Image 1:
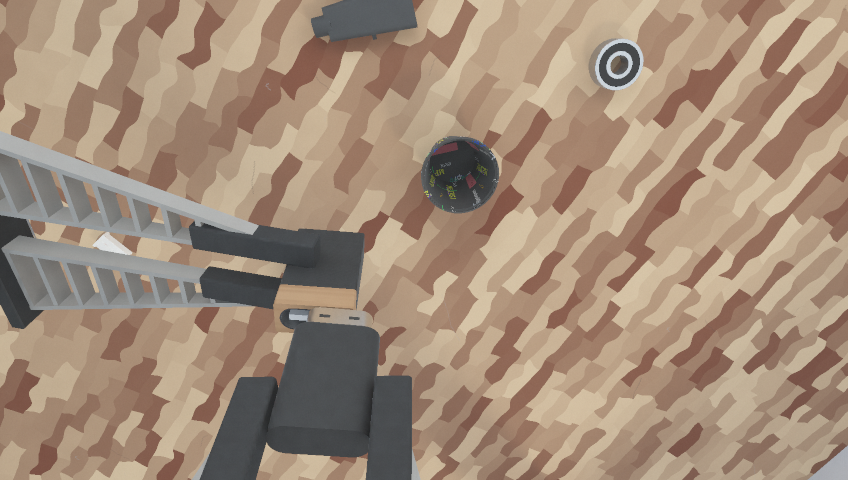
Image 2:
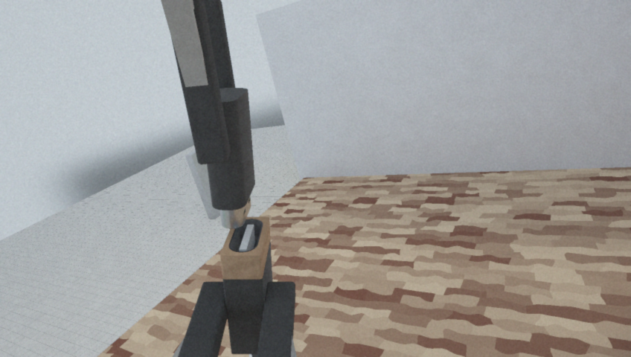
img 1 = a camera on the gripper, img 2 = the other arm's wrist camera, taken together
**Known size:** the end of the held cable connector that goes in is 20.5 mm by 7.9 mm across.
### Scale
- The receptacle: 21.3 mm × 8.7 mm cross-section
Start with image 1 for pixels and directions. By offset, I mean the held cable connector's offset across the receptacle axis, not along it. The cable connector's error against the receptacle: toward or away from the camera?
Toward

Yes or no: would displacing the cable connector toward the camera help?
No

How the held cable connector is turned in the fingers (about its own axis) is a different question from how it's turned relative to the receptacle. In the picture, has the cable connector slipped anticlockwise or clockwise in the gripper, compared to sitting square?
clockwise

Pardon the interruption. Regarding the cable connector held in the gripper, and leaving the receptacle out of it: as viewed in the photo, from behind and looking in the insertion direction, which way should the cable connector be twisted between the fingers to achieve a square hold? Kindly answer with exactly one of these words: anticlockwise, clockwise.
anticlockwise

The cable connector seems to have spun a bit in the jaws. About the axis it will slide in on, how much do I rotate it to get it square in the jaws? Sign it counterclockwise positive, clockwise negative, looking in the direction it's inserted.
7°

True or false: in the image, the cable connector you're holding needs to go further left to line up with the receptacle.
True

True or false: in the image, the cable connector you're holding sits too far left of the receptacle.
False

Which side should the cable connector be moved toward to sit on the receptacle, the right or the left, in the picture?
left
